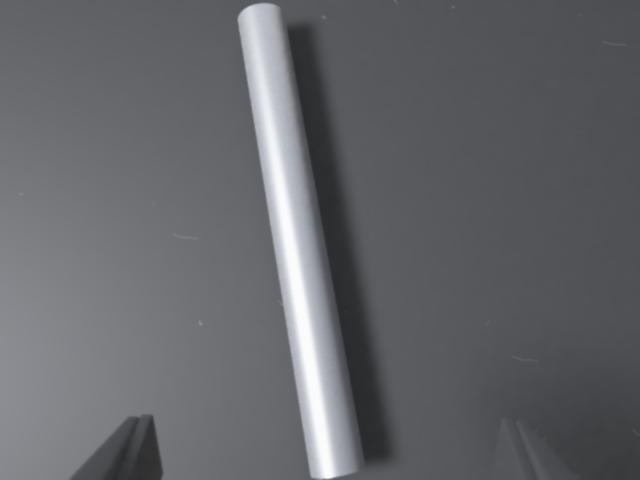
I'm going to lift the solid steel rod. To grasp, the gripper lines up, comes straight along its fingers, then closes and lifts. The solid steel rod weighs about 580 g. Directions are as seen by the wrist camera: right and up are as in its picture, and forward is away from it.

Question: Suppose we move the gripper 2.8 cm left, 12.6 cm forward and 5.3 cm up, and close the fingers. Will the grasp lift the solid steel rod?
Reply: Yes
